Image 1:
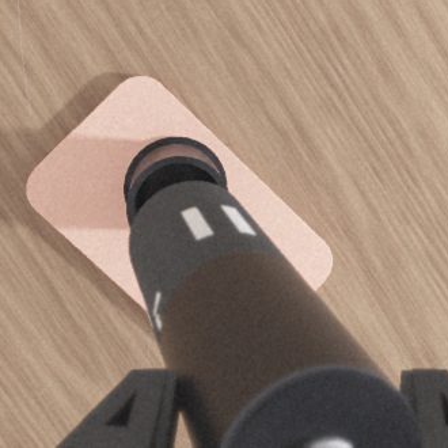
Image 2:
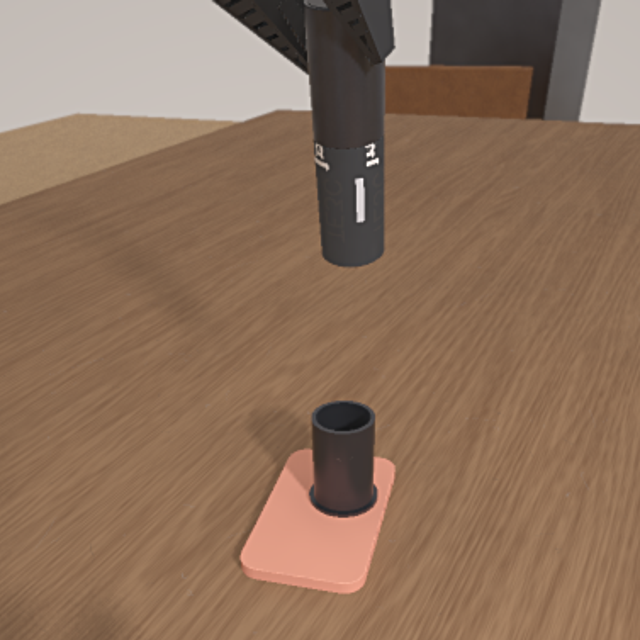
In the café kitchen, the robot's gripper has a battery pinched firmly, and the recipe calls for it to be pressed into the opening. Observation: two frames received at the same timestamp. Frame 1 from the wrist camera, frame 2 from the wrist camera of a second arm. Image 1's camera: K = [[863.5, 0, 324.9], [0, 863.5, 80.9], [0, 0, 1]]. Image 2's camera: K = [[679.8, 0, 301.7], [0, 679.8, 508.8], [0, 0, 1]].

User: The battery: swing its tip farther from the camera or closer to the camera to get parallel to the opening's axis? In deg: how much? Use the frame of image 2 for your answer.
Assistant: 11° closer
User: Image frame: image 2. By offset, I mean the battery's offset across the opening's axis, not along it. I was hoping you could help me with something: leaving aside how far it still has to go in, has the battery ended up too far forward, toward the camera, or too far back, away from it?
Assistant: back
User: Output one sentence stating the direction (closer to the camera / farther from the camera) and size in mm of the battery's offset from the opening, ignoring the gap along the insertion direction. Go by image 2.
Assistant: The battery is 1.9 mm farther from the camera.
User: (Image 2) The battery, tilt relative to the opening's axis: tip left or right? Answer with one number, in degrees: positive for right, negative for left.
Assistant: 2
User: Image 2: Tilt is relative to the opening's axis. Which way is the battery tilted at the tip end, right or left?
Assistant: Right
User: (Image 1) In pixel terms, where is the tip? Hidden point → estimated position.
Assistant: (190, 240)
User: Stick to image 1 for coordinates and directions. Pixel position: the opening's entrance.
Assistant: (179, 207)
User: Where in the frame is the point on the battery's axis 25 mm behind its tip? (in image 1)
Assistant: (221, 294)
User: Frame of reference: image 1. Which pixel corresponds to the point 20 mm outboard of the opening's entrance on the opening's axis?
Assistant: (181, 221)
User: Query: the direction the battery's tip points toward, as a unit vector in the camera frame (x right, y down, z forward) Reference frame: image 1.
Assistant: [-0.32, -0.14, 0.94]
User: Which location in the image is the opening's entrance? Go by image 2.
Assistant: (343, 416)
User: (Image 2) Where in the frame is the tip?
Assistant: (353, 251)
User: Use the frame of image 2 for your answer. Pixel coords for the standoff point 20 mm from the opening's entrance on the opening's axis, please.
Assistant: (342, 369)
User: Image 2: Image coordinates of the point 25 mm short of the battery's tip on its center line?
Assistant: (350, 175)
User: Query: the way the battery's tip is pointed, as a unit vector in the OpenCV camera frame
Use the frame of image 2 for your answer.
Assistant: [0.09, 0.65, 0.76]
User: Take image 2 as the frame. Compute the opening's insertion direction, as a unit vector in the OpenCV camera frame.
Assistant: [0.04, 0.78, 0.62]
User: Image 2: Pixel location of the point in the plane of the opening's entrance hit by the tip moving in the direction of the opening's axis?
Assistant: (352, 413)
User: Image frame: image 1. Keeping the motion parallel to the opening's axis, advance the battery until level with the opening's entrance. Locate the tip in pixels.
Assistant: (180, 191)
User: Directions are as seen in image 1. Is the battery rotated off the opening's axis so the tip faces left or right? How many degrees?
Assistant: 8° left
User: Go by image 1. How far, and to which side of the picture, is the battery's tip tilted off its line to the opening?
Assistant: 8° to the left
